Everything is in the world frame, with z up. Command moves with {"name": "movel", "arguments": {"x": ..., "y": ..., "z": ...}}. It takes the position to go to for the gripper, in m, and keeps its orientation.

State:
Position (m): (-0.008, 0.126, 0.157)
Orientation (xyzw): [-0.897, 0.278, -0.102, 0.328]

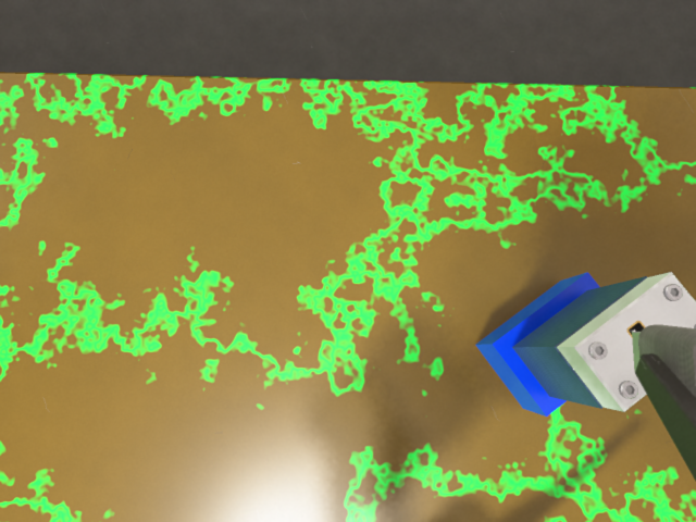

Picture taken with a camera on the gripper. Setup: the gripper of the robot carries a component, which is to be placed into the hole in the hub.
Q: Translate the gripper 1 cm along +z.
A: {"name": "movel", "arguments": {"x": -0.008, "y": 0.126, "z": 0.167}}
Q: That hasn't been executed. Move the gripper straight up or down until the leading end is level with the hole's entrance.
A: {"name": "movel", "arguments": {"x": -0.008, "y": 0.126, "z": 0.126}}
